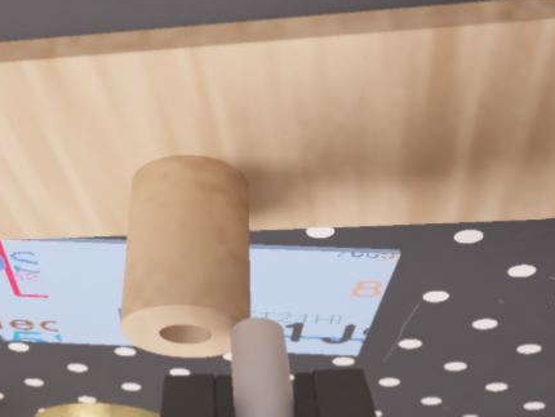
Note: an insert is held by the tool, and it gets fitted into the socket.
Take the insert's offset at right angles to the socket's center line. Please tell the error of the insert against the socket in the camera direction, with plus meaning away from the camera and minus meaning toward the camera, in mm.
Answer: -6.9 mm

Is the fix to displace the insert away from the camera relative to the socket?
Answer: Yes

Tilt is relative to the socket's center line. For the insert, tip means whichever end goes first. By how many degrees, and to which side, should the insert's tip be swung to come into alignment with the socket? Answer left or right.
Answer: 3 degrees, right

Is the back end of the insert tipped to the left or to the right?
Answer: right

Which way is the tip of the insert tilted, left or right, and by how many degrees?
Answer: Left, 3 degrees

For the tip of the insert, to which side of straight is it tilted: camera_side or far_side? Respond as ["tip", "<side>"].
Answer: ["tip", "far_side"]

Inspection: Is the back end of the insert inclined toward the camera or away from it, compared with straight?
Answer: The back end is inclined 16° toward the camera.

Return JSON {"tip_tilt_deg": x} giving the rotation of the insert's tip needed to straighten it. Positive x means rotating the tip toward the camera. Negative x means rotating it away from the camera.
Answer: {"tip_tilt_deg": 16}

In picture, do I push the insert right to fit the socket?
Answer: No
